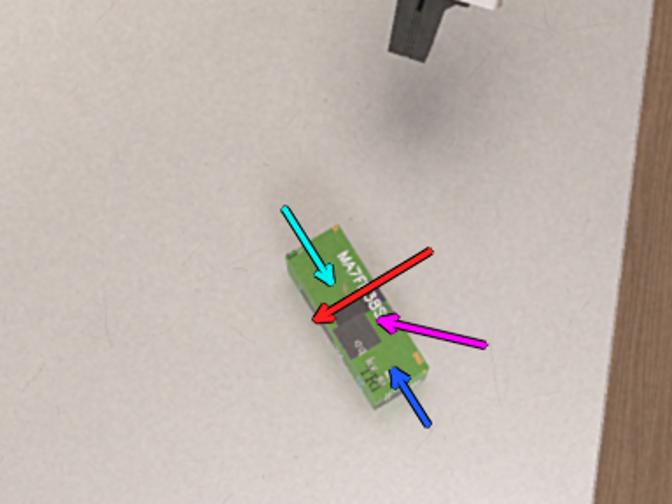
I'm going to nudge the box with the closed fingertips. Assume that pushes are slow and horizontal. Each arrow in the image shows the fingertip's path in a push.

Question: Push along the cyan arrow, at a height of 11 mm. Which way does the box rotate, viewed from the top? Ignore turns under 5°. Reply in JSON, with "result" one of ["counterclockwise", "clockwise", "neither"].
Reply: {"result": "neither"}
